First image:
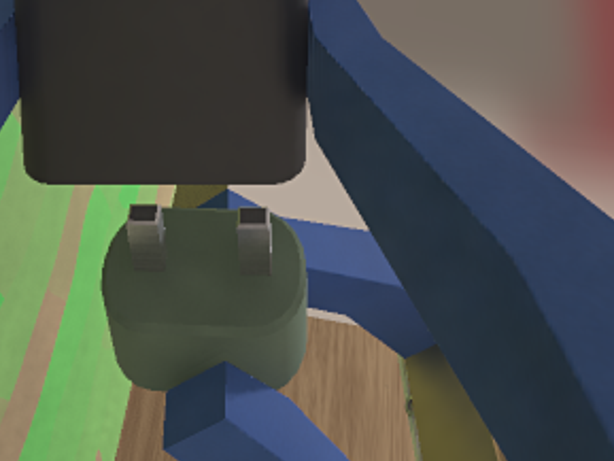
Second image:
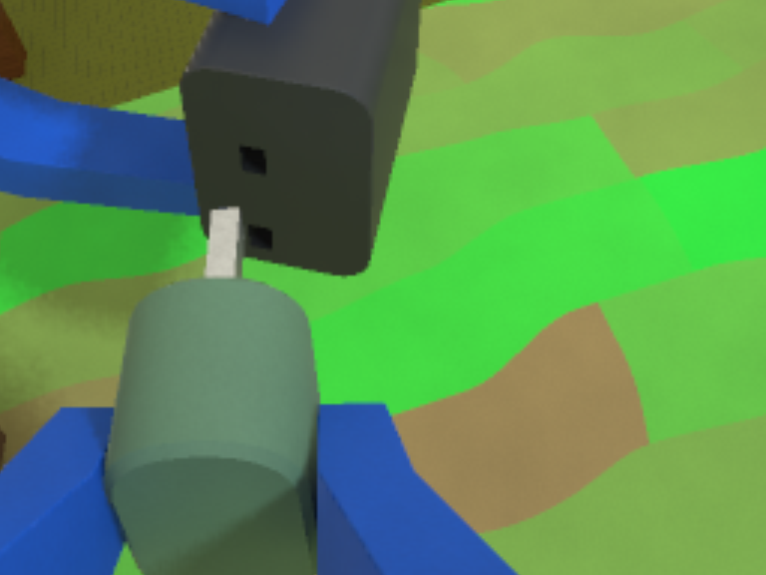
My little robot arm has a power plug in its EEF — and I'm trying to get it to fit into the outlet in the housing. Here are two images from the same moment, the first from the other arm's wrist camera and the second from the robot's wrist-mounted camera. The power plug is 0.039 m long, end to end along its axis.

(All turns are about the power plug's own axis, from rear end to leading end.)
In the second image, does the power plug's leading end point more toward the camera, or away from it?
away
